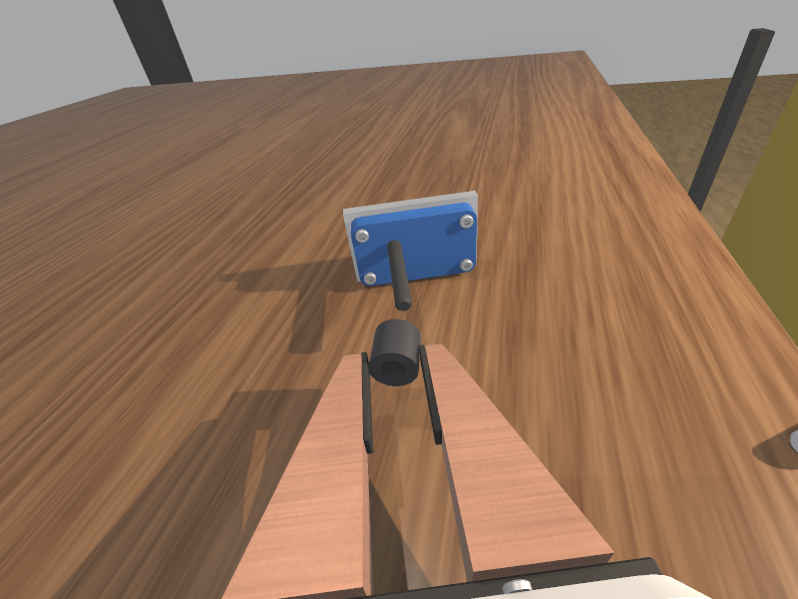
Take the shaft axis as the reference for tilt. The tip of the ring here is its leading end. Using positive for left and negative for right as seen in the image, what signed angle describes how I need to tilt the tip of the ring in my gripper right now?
10°
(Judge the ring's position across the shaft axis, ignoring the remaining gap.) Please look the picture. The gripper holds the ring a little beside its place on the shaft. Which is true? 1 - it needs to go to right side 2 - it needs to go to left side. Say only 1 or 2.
1
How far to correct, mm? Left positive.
-4.0 mm
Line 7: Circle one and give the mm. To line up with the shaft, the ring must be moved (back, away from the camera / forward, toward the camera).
Back, away from the camera, 2.4 mm
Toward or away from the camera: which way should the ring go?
Away from the camera
